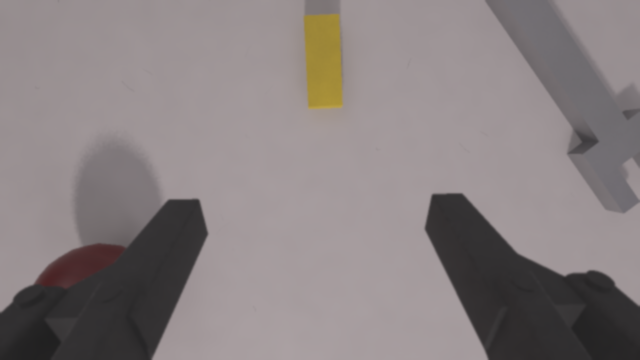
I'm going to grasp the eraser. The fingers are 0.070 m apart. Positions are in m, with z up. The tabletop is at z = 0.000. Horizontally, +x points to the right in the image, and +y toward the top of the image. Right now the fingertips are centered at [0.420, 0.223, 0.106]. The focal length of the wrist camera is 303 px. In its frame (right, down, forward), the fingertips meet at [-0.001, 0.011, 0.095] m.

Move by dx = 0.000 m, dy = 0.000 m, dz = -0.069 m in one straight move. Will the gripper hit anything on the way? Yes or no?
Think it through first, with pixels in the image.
Path of the gripper's tip: [316, 215] to [316, 187]
Height above the table: 0.106 m to 0.036 m
Nothing is in the way.
Answer: No
